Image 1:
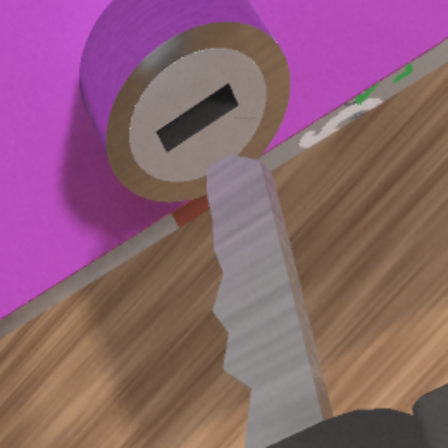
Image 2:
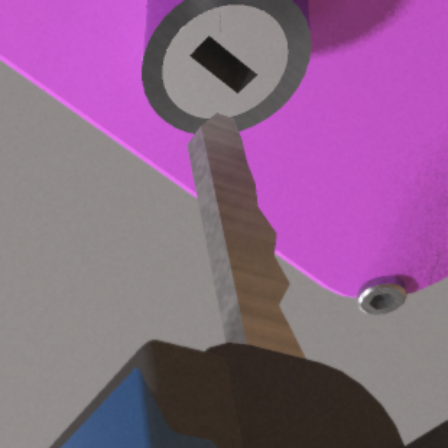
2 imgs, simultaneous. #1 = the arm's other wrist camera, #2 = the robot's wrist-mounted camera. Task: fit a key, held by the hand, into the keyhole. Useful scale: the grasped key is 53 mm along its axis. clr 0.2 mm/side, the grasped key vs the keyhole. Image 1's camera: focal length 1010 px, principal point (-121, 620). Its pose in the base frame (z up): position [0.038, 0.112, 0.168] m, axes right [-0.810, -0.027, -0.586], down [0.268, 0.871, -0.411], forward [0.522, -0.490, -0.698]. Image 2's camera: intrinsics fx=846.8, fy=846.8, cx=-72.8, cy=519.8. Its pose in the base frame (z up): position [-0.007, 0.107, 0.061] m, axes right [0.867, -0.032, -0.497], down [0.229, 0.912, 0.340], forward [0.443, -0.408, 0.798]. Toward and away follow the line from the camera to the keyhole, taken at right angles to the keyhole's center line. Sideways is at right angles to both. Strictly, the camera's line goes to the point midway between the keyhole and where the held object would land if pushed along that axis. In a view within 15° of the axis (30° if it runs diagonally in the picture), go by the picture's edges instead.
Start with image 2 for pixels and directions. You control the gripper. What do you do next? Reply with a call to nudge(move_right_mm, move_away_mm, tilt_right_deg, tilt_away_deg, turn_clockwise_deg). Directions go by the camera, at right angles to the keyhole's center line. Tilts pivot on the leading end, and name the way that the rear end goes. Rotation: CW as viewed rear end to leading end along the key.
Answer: nudge(0.5, -0.5, -9, -5, 11)
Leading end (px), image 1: (224, 169)
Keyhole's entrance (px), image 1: (196, 118)
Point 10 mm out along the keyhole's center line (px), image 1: (228, 177)
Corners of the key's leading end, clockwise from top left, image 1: (206, 168), (227, 154), (241, 170), (220, 184)
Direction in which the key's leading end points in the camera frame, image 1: [0.00, -0.89, 0.45]
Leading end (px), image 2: (218, 125)
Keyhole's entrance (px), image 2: (223, 65)
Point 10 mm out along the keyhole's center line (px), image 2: (222, 123)
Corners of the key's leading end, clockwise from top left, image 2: (216, 112), (233, 118), (219, 137), (202, 131)
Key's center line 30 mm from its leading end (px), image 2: (269, 355)
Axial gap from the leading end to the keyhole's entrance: 10 mm
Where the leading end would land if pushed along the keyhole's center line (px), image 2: (219, 69)
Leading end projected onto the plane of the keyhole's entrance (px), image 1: (194, 113)

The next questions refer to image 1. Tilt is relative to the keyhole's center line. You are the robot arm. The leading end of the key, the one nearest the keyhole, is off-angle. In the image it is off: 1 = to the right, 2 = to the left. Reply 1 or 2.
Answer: 1

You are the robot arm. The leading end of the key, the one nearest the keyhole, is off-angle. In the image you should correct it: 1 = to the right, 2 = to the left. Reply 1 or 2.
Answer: 2
